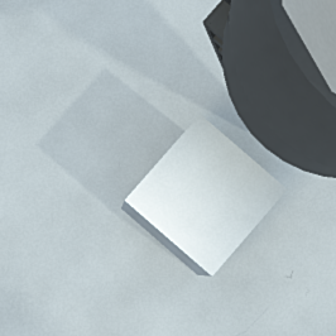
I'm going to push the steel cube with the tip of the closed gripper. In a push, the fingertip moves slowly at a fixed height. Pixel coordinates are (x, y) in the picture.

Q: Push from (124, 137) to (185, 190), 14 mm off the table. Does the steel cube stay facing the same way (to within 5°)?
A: Yes.
